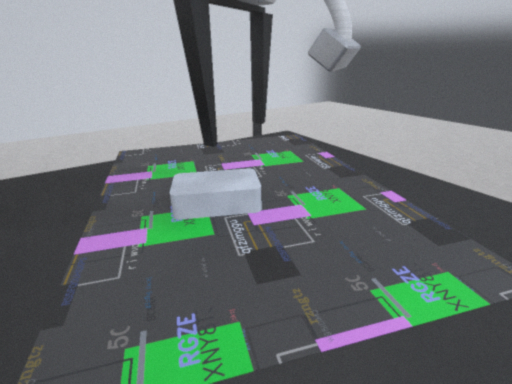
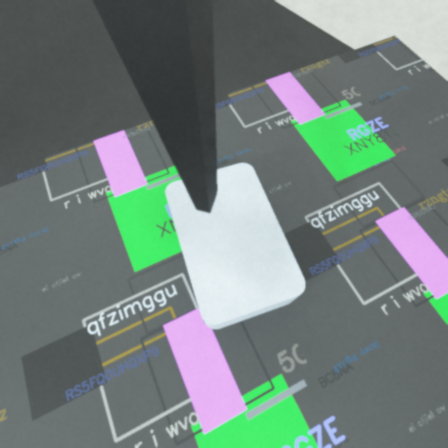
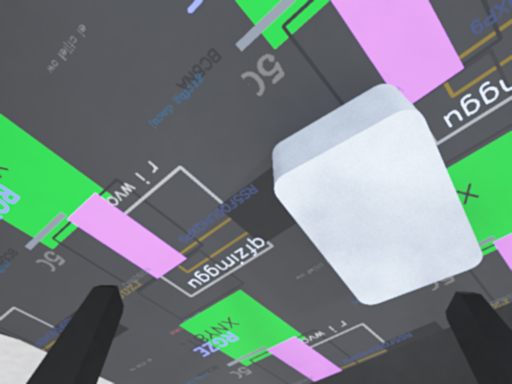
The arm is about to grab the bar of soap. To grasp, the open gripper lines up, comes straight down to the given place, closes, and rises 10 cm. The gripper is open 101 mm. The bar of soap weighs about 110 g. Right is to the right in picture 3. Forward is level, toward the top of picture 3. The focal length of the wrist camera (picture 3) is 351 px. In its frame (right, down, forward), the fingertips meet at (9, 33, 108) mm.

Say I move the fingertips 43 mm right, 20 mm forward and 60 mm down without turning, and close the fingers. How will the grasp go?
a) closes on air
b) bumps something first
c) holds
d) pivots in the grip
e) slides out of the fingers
c
